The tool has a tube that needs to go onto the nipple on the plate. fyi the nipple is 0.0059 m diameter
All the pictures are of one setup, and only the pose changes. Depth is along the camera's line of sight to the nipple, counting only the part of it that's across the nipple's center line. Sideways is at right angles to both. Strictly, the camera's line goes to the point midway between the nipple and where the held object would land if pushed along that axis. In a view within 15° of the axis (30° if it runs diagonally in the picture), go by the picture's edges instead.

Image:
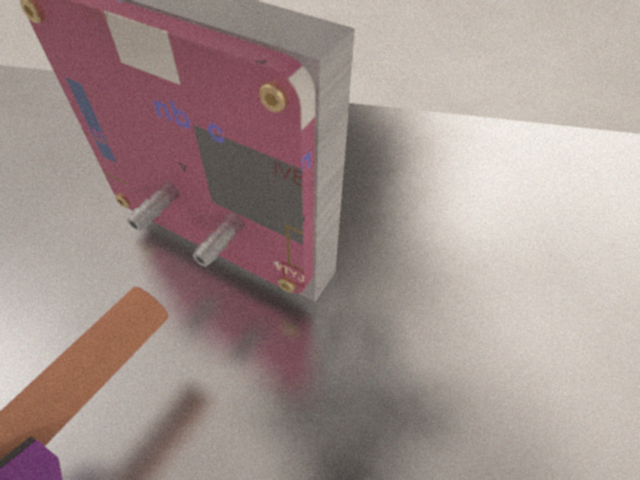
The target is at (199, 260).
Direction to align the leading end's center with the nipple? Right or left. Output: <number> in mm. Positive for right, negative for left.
+1.7
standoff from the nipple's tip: 15.2 mm

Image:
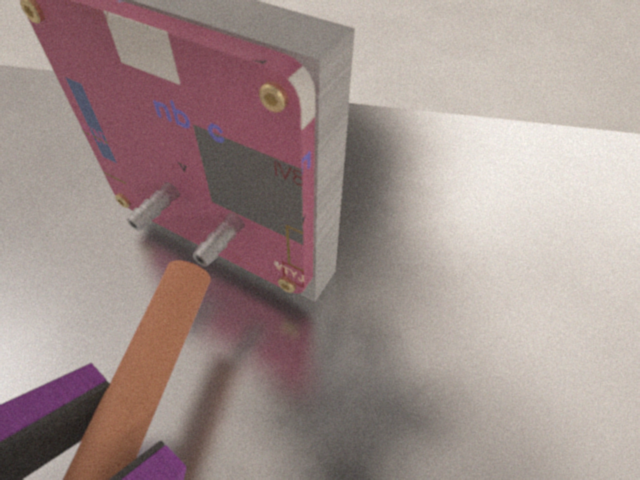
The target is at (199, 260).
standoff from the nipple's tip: 3.2 mm

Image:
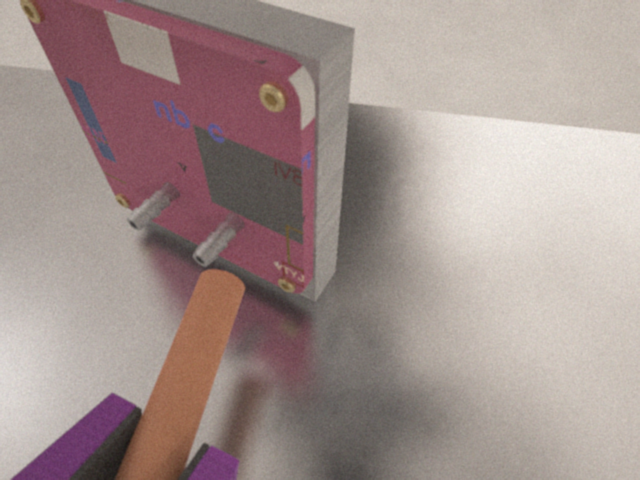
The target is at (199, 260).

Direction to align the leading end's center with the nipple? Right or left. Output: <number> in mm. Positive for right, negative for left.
-8.1
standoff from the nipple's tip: 2.5 mm

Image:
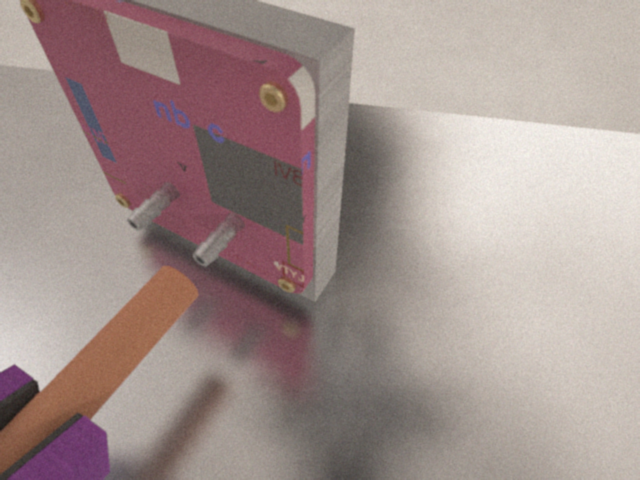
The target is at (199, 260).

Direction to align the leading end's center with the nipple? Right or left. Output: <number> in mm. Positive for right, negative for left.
0.0

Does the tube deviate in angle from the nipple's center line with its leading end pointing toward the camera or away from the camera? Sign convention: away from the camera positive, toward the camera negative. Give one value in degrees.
0
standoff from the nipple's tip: 7.5 mm

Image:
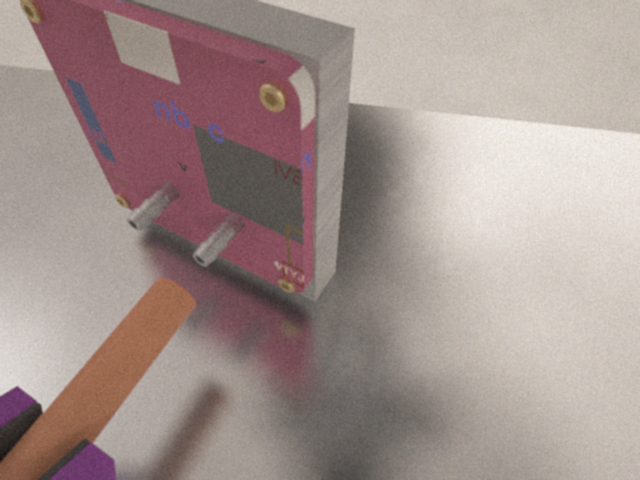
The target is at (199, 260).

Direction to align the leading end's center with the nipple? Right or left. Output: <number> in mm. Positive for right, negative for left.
-1.2

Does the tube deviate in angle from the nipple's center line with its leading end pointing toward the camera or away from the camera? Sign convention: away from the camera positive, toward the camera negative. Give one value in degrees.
+2
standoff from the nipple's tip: 10.3 mm

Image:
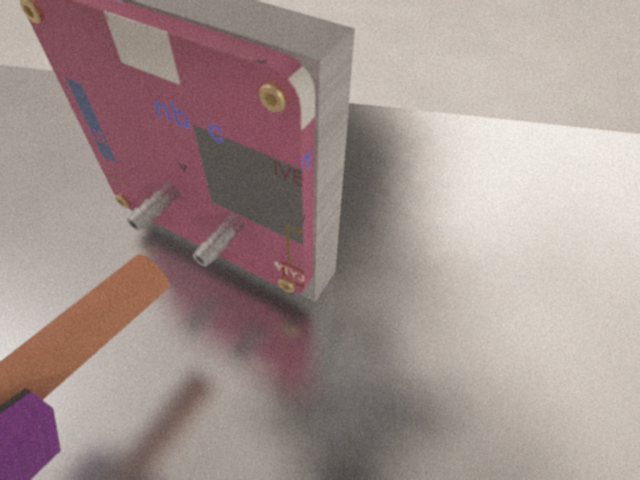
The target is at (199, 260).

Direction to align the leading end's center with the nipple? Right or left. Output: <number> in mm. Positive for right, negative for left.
+6.6

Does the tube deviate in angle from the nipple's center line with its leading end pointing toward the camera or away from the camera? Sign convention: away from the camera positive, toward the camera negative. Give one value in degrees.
+2
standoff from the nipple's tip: 9.6 mm

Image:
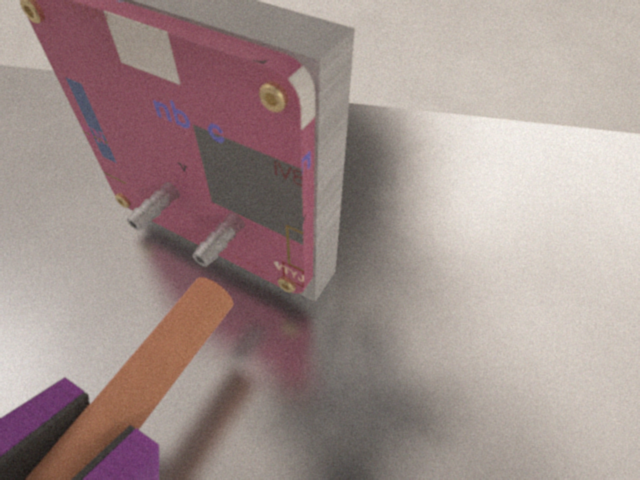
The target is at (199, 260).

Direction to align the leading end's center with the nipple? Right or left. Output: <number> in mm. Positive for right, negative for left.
-8.4
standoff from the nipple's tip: 4.0 mm

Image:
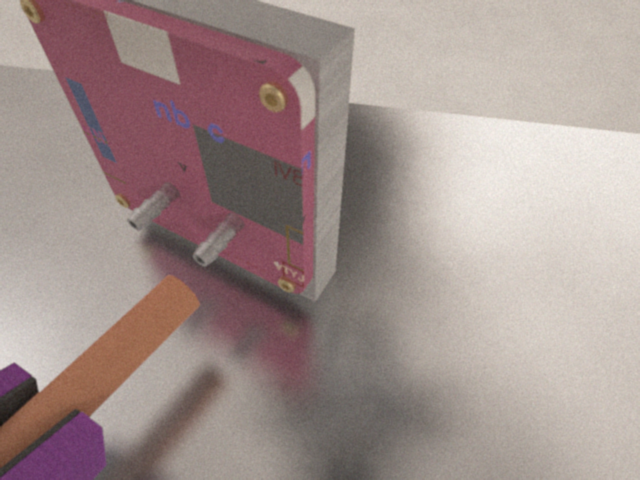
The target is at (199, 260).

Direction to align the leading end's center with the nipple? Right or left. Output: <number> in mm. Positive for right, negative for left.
-2.2
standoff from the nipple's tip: 7.3 mm
